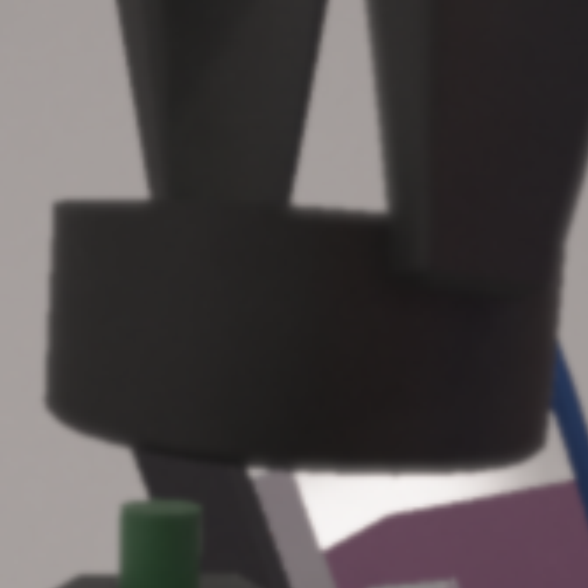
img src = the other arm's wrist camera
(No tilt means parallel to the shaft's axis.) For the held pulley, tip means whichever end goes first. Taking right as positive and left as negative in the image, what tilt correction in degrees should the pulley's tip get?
2°
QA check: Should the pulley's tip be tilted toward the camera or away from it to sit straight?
The tip should be tilted 3° toward the camera.
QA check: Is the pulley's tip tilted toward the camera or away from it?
The tip is tilted 3° away from the camera.
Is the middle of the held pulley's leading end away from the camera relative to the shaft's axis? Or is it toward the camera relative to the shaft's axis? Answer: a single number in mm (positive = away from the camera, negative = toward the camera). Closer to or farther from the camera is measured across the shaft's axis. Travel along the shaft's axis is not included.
4
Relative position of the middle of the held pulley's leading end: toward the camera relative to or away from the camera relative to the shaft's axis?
away
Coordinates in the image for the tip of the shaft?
(160, 506)
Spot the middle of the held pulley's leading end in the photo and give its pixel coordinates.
(295, 423)
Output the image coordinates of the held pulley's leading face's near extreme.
(312, 476)
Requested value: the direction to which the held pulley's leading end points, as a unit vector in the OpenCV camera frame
[-0.06, 0.98, 0.19]
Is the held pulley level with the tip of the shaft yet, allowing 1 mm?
no
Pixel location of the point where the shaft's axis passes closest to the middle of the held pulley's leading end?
(162, 425)
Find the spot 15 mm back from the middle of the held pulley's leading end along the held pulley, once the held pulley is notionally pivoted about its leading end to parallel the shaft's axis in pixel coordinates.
(300, 232)
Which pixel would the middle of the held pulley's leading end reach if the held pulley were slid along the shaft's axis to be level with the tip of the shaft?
(292, 500)
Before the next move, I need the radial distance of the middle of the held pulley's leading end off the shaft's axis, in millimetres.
11 mm
